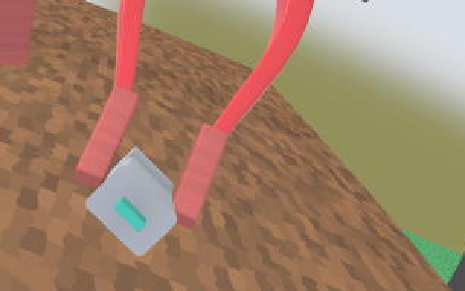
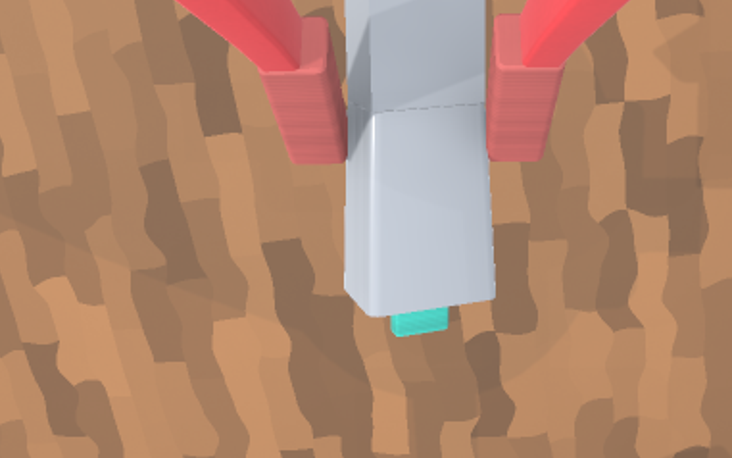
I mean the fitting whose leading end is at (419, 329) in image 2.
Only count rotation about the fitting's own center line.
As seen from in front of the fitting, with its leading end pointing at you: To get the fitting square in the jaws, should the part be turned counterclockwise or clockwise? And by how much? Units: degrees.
21.2 degrees counterclockwise
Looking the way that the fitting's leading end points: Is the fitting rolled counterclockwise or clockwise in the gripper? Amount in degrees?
21.2 degrees counterclockwise
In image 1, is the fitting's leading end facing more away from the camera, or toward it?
Toward
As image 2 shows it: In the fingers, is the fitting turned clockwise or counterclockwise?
Counterclockwise
